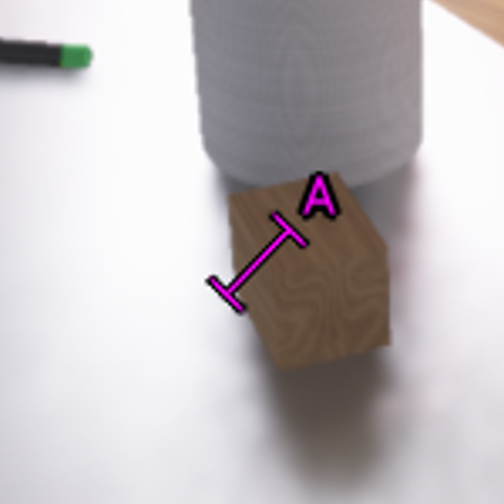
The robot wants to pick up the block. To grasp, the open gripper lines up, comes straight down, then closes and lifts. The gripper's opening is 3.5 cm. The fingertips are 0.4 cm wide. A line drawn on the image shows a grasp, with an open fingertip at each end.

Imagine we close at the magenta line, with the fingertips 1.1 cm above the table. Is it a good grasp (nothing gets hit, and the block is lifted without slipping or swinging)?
No.
